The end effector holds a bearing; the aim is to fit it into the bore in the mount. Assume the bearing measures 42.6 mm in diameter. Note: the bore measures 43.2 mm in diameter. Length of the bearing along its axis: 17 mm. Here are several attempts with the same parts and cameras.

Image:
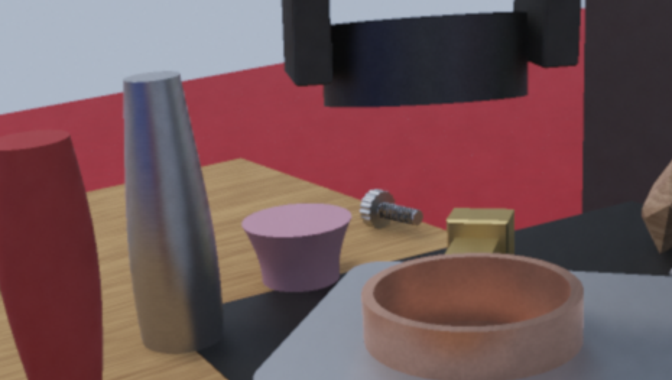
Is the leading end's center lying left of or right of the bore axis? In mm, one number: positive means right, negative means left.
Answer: -8.6
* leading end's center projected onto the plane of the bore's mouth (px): (430, 288)

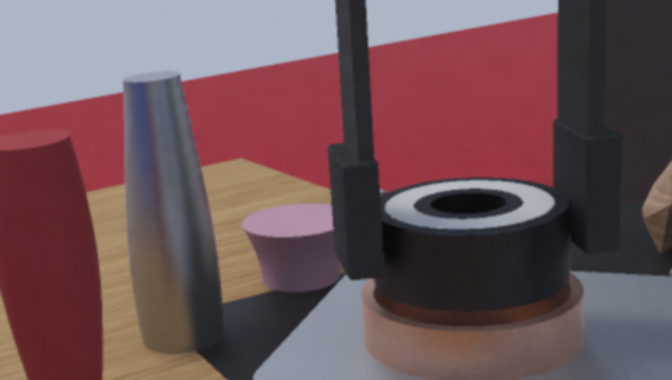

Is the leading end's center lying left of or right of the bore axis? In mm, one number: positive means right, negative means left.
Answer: 0.0
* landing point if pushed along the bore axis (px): (469, 288)

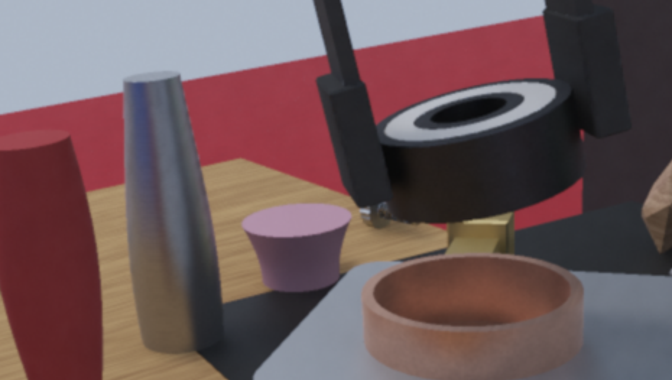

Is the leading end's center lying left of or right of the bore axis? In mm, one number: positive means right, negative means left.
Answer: +3.4
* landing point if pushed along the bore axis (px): (485, 287)

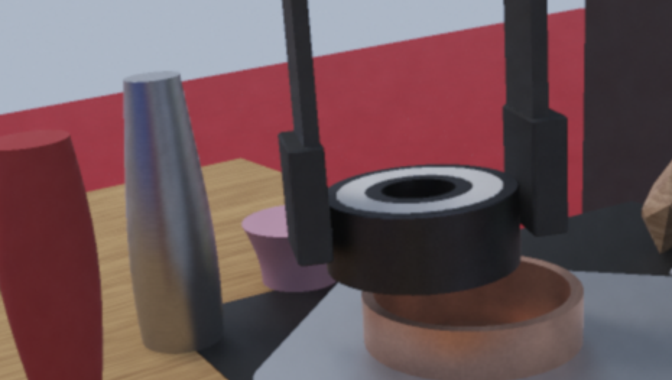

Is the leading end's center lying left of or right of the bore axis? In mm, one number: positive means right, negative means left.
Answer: -10.2
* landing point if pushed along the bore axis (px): (423, 290)

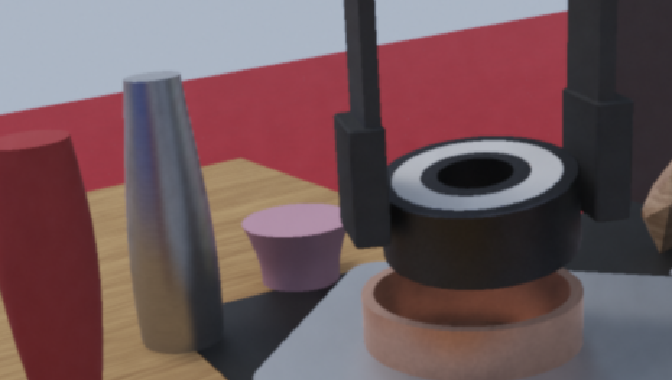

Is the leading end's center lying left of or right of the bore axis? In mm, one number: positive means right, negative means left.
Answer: +2.4
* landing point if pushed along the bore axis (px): (480, 286)

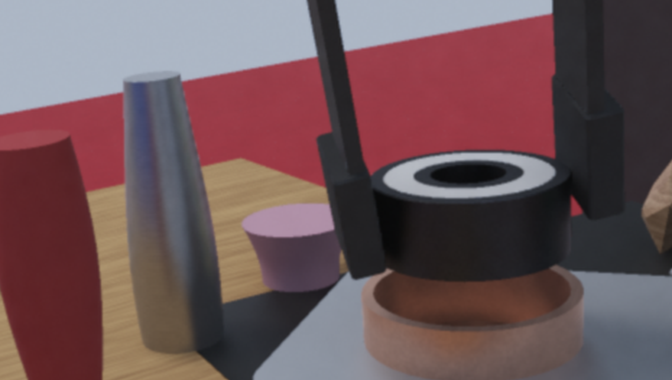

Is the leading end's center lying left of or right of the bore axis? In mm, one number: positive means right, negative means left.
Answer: +0.1
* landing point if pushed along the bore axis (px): (470, 288)

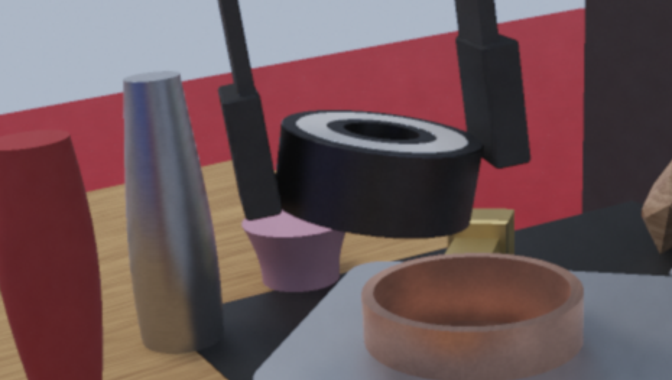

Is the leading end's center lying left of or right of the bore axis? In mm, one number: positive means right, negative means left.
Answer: -20.8
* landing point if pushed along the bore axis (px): (375, 300)

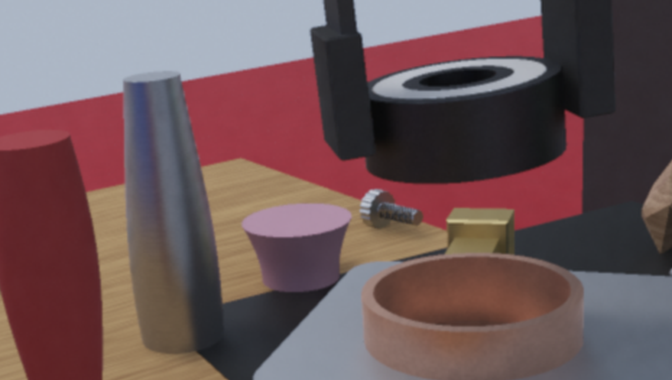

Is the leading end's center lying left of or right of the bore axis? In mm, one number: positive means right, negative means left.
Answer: -0.6
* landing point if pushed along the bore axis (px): (467, 284)
